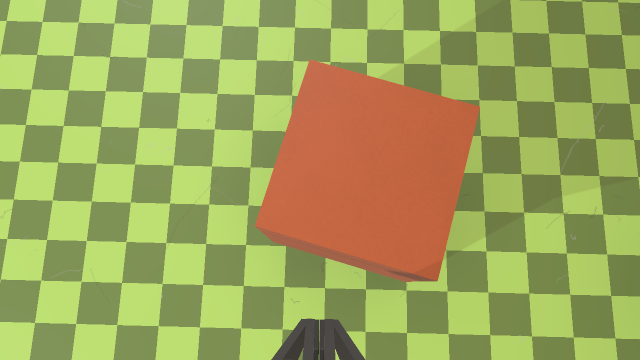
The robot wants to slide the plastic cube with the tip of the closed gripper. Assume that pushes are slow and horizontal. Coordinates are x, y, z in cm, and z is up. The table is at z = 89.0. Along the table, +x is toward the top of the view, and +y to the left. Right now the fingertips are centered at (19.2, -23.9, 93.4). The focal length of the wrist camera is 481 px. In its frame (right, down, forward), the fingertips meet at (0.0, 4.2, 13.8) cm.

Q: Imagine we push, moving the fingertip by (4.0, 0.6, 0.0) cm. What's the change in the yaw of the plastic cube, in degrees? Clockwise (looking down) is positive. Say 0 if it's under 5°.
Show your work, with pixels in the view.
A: The push goes from (319, 326) to (301, 187).
In the view, it goes mostly up.
The center of mass is at (362, 183). Projected to the push's height, it's at (367, 171).
The push's line passes left of the center of mass.
Pushing up, left of the center of mass, turns it clockwise.
Answer: 23
